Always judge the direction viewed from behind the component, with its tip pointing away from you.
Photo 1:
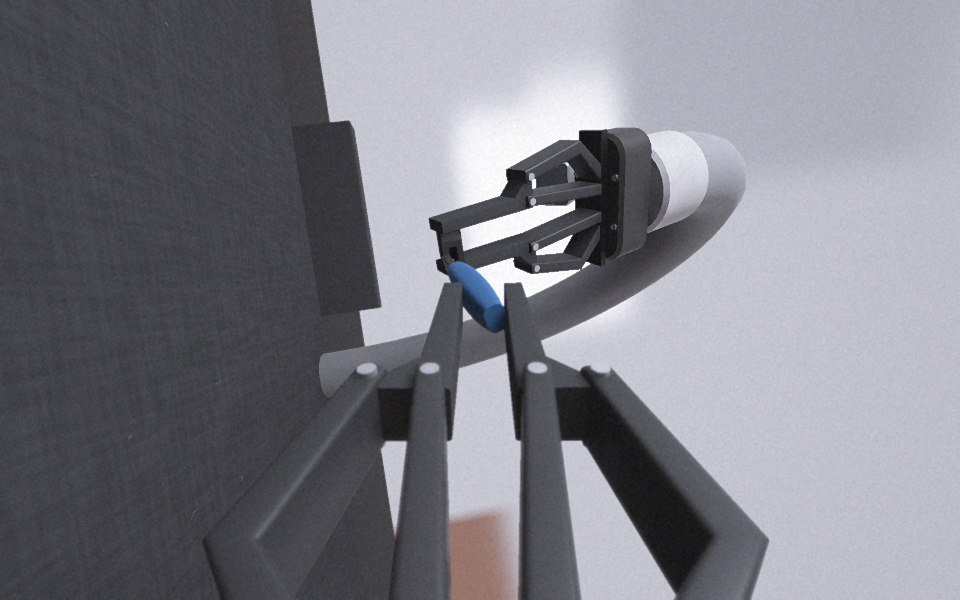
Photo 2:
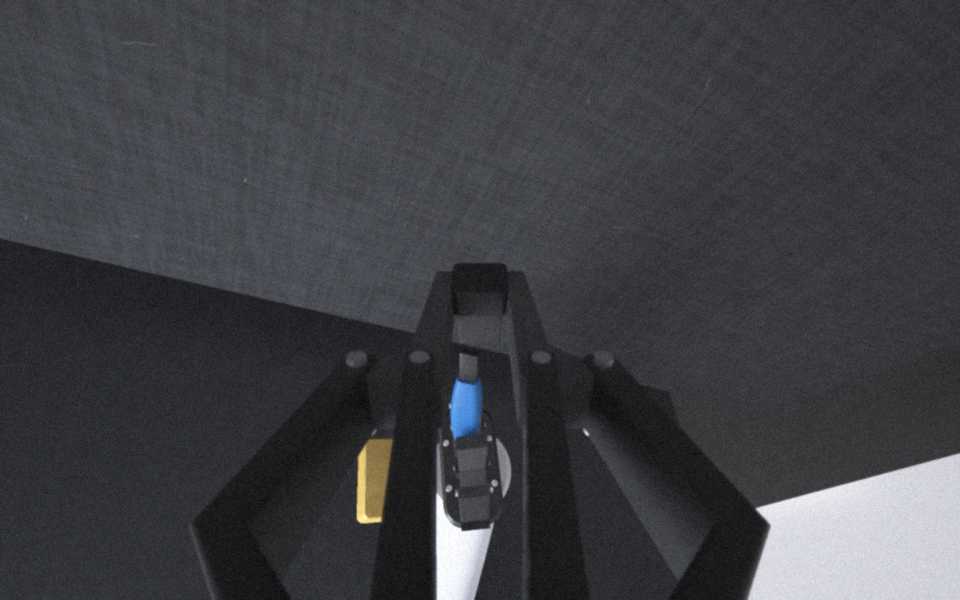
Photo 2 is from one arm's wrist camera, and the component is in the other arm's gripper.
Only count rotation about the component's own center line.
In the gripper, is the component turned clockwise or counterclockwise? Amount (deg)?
counterclockwise, 19.2°
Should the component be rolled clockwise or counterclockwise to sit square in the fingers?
clockwise
